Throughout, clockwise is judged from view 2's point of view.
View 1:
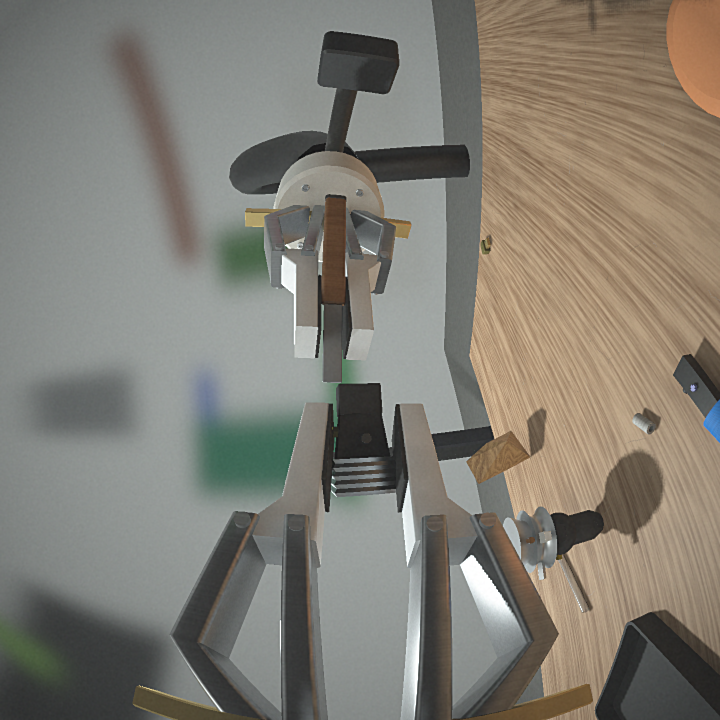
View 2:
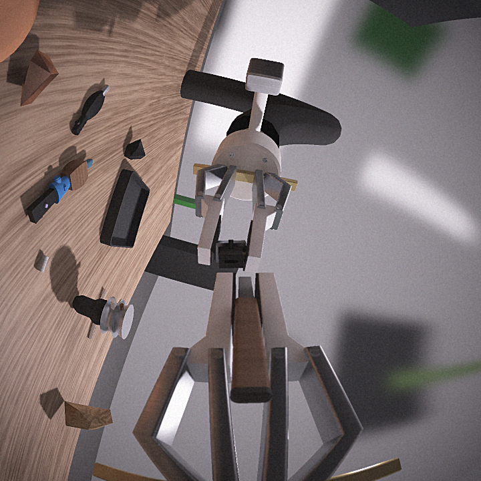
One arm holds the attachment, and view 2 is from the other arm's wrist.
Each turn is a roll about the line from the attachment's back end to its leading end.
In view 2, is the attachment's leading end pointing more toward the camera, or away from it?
toward
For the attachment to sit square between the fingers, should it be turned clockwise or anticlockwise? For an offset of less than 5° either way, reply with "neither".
clockwise
